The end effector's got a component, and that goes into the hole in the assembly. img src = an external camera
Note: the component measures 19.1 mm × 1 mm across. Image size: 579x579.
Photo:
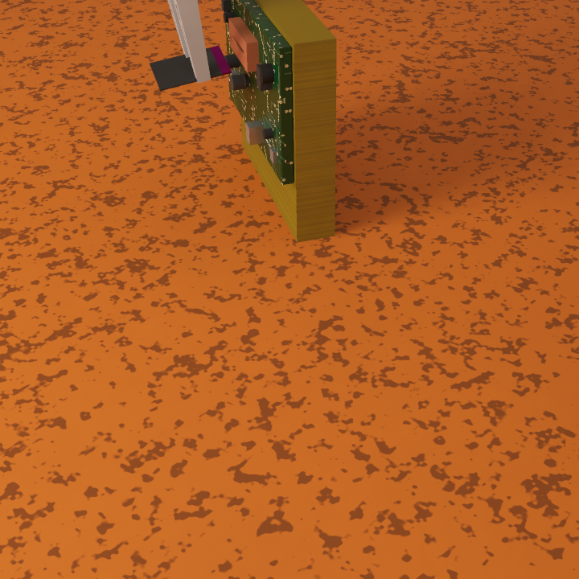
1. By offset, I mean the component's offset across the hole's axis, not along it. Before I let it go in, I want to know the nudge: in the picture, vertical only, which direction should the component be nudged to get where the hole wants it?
Up

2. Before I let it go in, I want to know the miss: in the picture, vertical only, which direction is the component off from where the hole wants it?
Down

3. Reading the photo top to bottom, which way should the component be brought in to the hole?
Toward the top

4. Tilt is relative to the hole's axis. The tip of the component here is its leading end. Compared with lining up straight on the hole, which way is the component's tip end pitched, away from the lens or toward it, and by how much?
Toward the lens, 2°

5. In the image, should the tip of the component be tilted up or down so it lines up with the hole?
down

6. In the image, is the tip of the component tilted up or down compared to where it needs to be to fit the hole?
up
